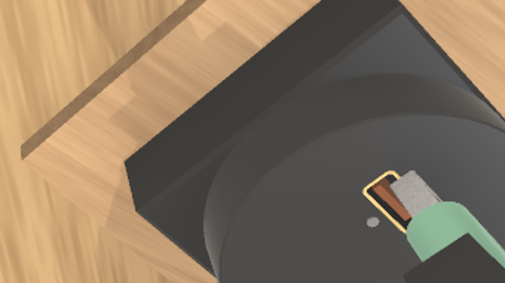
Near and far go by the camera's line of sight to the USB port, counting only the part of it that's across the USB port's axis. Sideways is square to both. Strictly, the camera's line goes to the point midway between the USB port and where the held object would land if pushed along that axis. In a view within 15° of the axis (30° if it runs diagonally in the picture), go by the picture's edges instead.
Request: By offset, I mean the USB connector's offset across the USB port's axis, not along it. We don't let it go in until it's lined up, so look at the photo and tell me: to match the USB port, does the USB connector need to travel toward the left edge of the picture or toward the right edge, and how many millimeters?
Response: Toward the left edge, 3.2 mm

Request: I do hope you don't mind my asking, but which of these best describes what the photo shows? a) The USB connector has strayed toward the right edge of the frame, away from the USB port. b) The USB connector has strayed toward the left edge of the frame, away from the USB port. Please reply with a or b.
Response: a
